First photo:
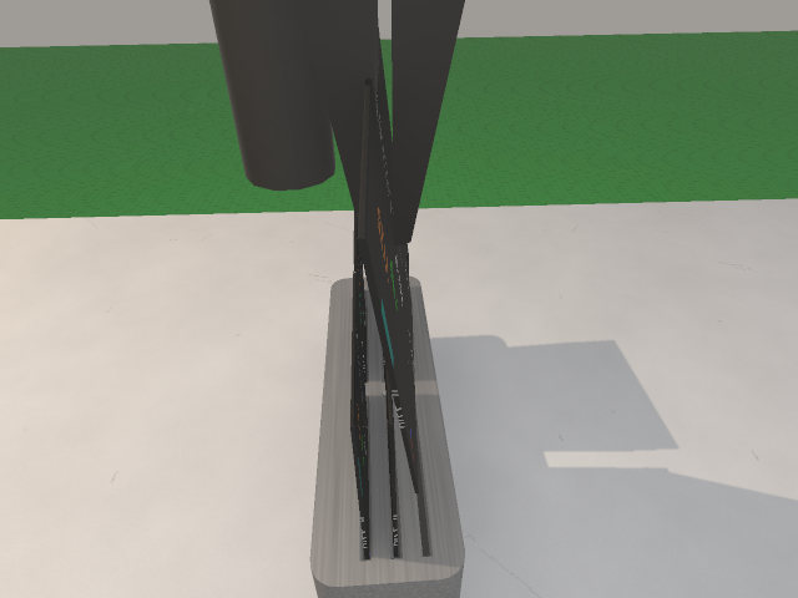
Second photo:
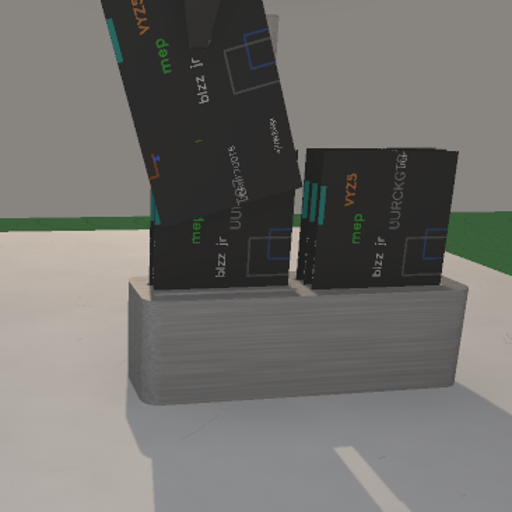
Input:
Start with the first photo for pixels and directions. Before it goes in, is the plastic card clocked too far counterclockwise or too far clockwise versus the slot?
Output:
clockwise

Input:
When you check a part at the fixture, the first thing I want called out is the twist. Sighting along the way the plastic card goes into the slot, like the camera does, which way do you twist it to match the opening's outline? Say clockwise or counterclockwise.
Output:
counterclockwise

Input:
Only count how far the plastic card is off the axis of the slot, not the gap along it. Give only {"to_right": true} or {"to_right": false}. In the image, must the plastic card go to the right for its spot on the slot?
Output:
{"to_right": true}

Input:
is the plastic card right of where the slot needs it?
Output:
no

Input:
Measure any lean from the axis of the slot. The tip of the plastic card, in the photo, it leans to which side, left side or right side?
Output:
right

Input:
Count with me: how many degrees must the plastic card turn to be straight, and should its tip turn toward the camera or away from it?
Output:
16 degrees, toward the camera.

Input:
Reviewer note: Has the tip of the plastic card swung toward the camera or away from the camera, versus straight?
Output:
The tip has swung 16° away from the camera.
